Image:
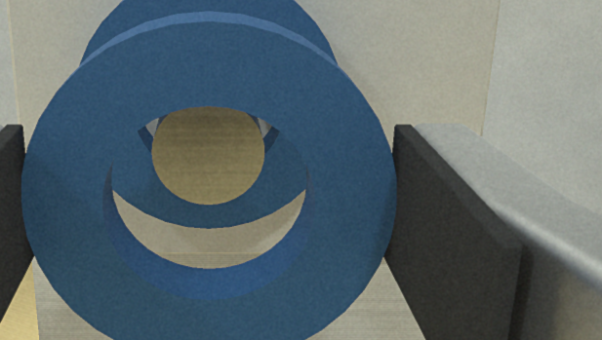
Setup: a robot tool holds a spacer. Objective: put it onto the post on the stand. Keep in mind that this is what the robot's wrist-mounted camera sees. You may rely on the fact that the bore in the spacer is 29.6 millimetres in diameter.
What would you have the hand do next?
It's lined up and straight, so guide it straight on.

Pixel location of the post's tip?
[208, 153]

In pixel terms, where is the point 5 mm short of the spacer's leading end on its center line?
[208, 196]

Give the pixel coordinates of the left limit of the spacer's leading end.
[37, 181]

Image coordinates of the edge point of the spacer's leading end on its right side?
[380, 184]

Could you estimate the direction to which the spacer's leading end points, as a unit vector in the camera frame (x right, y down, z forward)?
[0.01, -0.31, 0.95]

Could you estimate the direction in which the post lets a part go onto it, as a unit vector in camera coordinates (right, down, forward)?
[0.00, -0.31, 0.95]

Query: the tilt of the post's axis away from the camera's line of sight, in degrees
20.7 degrees

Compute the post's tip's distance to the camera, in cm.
10.4 cm

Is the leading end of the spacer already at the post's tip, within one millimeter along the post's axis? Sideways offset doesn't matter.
No

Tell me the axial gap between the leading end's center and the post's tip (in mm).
5.5 mm

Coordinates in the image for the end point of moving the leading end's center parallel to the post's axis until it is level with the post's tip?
[209, 169]
